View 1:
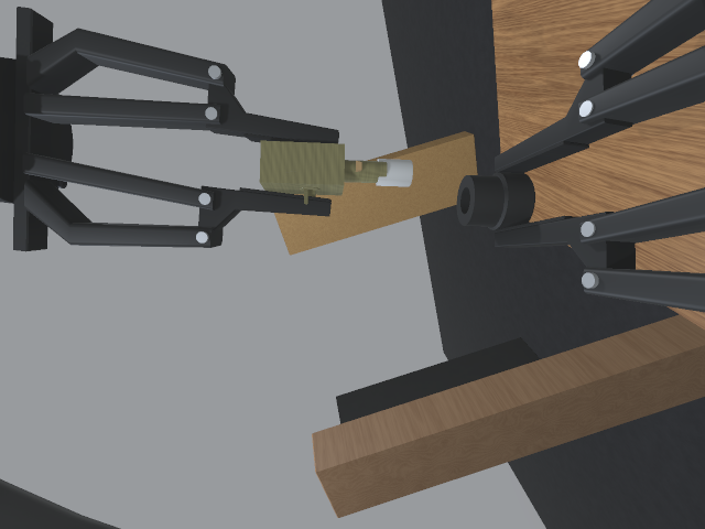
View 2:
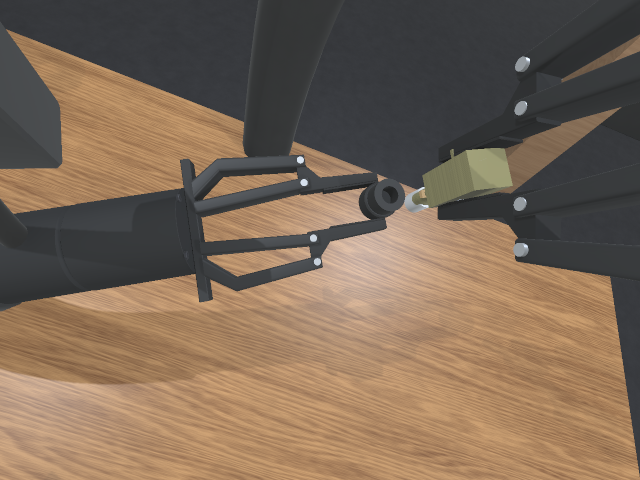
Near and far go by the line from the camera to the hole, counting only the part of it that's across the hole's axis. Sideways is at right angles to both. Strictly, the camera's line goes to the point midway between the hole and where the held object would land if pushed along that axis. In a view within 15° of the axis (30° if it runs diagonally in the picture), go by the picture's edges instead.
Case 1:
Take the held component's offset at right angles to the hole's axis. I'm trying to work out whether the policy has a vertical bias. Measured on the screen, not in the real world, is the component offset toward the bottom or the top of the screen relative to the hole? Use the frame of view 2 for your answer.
Bottom
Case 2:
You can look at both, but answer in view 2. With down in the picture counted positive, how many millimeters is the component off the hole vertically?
10 mm
